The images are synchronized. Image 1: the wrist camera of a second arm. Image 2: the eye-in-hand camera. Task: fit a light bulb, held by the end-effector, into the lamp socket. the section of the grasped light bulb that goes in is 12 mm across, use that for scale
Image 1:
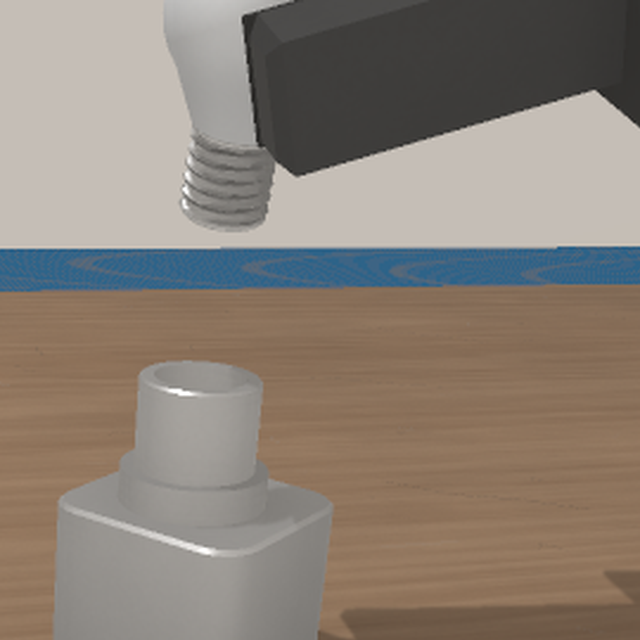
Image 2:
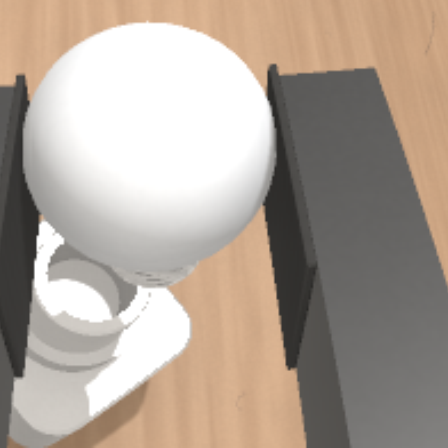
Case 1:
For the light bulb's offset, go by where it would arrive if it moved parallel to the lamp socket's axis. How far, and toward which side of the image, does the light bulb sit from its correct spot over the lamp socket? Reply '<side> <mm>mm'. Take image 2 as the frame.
right 2.8mm

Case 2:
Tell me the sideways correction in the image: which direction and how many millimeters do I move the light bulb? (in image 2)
Left, 2.8 mm

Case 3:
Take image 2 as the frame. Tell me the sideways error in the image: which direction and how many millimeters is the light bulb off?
Right, 2.8 mm

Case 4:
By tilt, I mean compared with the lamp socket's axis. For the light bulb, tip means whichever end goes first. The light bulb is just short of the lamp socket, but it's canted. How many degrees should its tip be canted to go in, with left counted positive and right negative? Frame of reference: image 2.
+16°

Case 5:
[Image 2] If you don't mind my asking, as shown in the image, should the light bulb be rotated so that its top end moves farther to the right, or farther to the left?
Its top end should move 16° farther to the right.

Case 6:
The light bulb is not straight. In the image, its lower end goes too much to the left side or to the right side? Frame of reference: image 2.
right

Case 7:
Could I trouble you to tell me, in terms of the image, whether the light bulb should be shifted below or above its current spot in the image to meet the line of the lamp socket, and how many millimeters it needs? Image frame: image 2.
Above, 2.2 mm

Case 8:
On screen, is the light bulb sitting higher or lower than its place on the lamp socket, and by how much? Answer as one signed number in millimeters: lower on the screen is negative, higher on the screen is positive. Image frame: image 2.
-2.2 mm

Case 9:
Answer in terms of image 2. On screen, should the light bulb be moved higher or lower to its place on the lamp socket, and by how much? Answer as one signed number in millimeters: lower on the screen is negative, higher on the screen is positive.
+2.2 mm
